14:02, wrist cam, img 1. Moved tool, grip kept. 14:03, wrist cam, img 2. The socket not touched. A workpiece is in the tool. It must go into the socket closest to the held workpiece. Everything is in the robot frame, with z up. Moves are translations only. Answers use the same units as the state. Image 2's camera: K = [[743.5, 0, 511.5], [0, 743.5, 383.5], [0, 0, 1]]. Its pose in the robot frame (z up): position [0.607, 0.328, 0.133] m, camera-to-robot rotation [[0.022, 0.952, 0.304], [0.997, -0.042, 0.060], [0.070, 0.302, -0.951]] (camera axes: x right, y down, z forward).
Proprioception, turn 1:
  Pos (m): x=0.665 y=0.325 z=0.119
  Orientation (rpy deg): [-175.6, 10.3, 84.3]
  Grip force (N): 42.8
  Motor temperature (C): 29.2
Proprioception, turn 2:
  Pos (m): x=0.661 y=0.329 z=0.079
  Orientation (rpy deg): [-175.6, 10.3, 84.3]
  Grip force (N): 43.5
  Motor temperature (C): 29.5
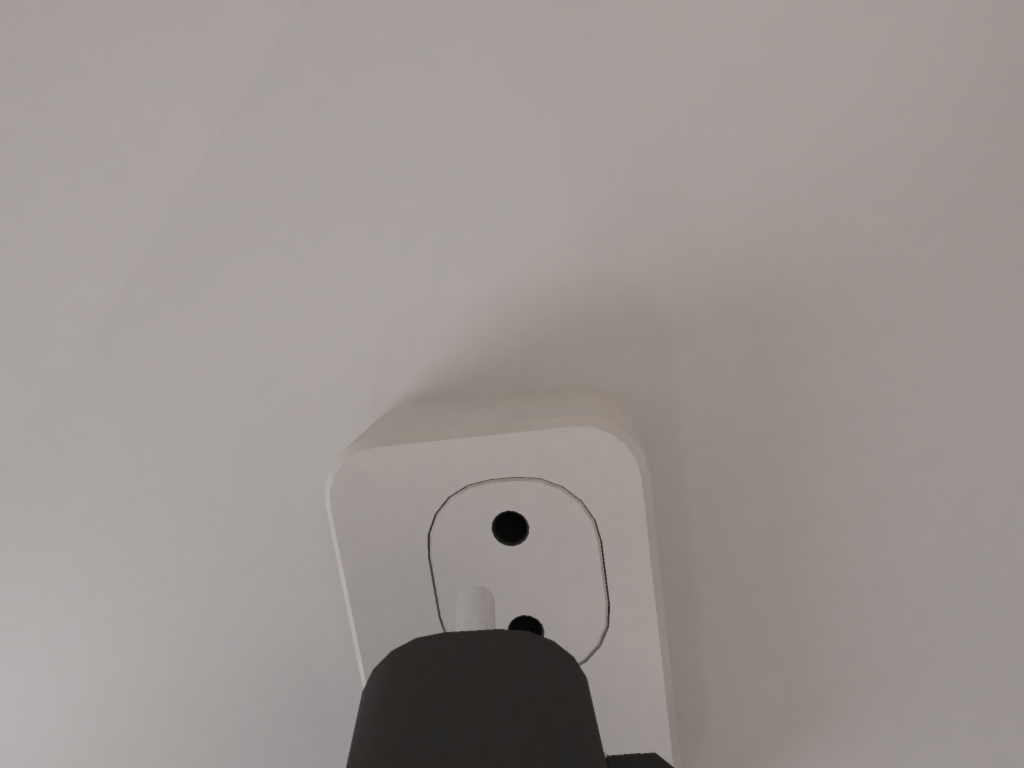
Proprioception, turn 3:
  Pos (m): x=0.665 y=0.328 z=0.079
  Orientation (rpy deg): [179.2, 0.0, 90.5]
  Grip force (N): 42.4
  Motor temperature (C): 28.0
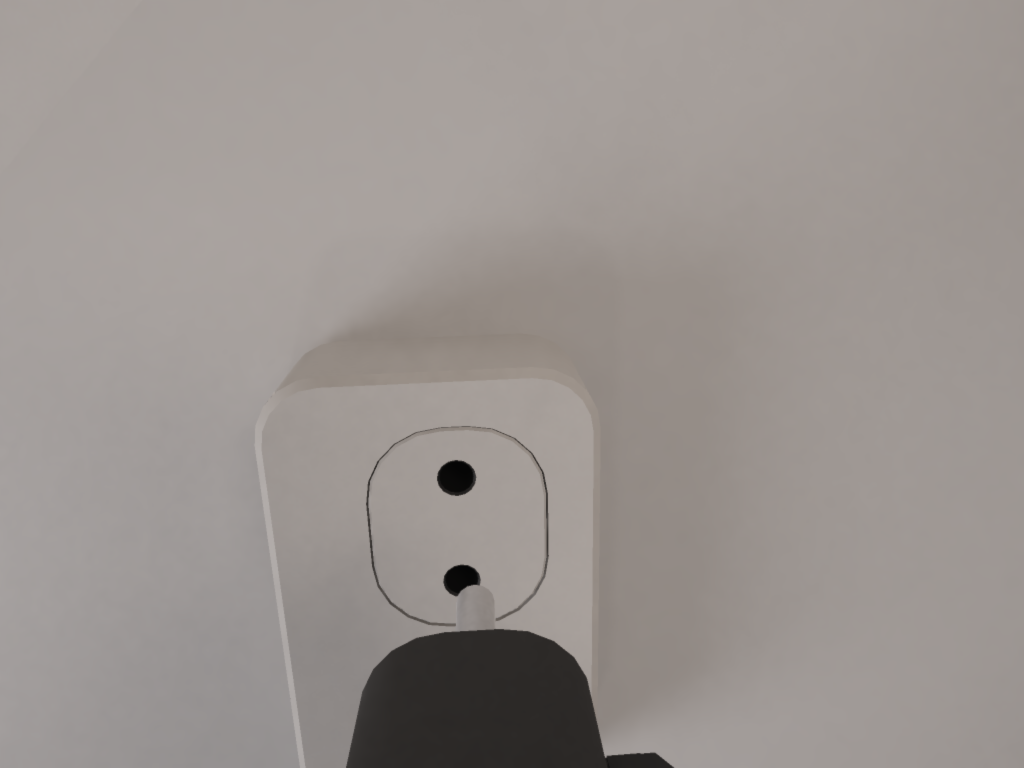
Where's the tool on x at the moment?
0.665 m
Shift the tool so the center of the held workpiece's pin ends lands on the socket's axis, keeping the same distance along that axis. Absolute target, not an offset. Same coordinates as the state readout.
x=0.665 y=0.326 z=0.079
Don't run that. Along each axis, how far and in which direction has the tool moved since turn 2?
x=0.004 y=-0.001 z=0.000
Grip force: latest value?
42.4 N
